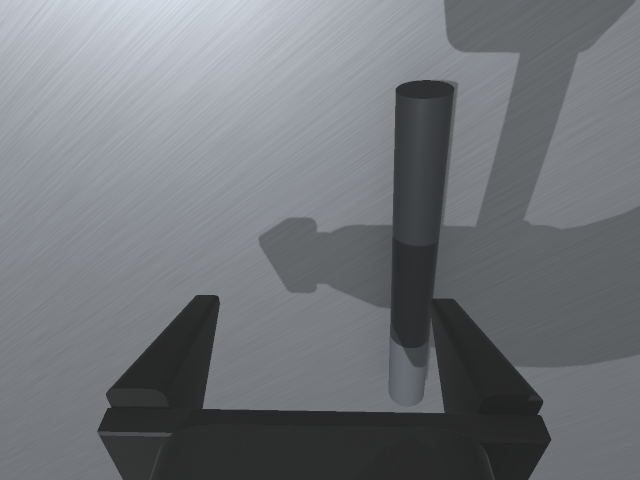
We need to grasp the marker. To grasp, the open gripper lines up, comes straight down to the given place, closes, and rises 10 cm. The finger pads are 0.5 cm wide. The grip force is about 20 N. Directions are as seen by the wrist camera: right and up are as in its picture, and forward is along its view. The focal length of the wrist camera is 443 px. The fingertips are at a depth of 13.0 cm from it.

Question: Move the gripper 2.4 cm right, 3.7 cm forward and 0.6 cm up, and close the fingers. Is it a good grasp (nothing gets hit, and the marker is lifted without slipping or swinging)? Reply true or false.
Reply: true

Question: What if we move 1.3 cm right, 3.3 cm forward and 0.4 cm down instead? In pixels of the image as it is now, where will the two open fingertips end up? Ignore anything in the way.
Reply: (274, 299) and (442, 302)

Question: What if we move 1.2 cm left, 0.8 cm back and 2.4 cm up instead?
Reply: (167, 219) and (392, 221)

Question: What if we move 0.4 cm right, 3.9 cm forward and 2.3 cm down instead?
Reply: (252, 345) and (415, 348)

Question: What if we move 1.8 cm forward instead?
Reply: (231, 293) and (416, 295)
